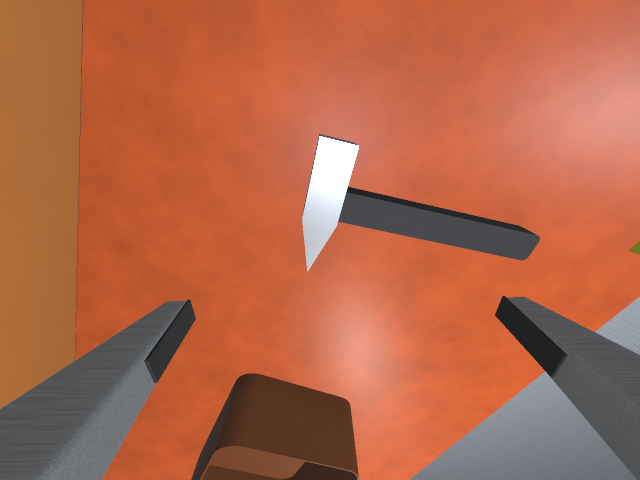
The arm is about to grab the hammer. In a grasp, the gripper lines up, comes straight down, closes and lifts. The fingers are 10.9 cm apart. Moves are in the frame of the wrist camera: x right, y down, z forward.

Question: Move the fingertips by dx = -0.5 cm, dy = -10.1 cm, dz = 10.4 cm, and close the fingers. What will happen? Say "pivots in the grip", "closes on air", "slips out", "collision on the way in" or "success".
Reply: pivots in the grip

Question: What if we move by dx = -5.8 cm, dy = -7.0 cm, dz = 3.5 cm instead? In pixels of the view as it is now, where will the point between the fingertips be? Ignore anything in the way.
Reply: (221, 147)

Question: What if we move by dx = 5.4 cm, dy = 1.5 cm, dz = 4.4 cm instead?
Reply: (438, 312)

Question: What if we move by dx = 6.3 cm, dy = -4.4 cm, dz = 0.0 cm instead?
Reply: (523, 185)

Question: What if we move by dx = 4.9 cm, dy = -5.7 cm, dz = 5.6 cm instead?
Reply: (420, 184)
